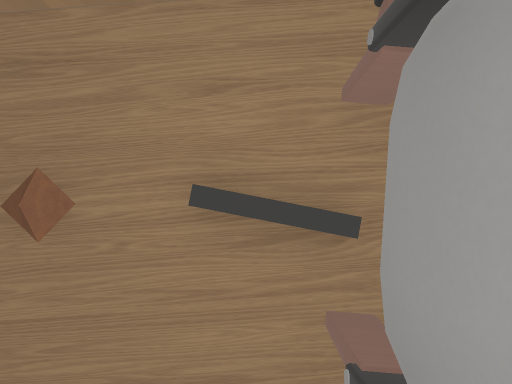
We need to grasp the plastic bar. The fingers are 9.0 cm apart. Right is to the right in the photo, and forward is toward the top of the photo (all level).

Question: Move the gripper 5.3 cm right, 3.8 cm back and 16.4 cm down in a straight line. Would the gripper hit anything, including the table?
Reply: No.
